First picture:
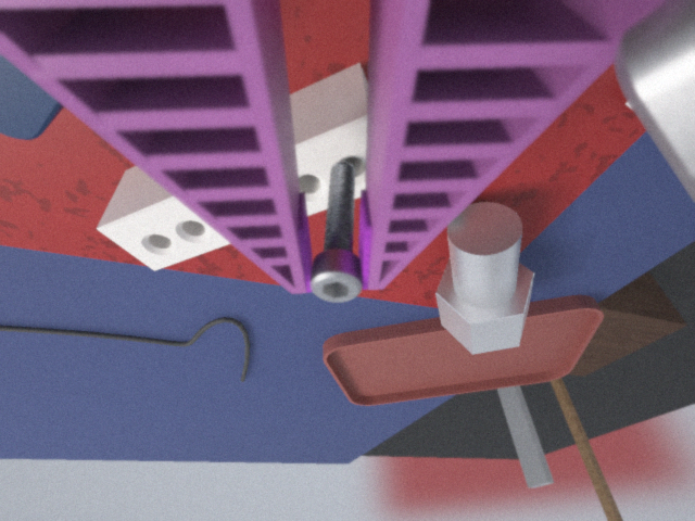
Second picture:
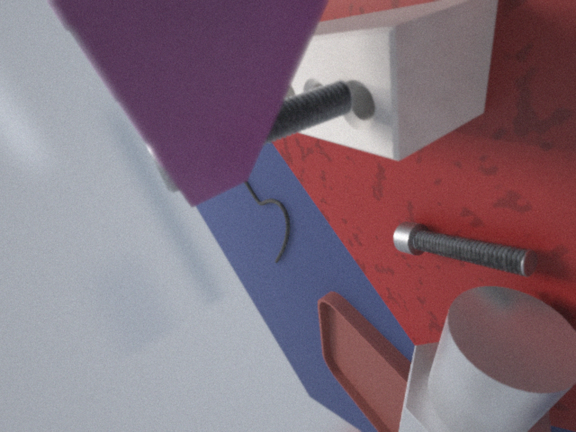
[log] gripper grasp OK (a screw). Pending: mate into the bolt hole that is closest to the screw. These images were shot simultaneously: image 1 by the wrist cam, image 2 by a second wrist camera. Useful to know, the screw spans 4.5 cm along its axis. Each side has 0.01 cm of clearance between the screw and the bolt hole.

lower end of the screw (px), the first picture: (343, 170)
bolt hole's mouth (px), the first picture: (352, 171)
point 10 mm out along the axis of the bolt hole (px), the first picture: (355, 191)
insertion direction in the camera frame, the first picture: [-0.06, -0.77, 0.63]
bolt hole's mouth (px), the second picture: (356, 106)
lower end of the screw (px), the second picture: (344, 96)
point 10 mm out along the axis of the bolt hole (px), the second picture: (324, 120)
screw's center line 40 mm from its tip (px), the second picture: (181, 155)
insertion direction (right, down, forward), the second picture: [0.81, -0.46, 0.36]
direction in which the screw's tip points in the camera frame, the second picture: [0.86, -0.41, 0.30]
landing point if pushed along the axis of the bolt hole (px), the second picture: (348, 94)
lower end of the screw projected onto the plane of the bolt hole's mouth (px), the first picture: (342, 168)
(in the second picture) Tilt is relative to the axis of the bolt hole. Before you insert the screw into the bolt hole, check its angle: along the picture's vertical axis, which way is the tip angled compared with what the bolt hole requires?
Down
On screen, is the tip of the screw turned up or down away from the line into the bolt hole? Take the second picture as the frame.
down
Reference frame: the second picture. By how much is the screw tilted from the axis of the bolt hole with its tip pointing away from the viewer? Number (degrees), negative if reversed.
-4.5
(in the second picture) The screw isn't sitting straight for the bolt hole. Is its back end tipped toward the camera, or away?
Away
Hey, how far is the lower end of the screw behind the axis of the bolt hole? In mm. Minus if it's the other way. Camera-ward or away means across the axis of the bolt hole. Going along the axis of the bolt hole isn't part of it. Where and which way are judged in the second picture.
1.4
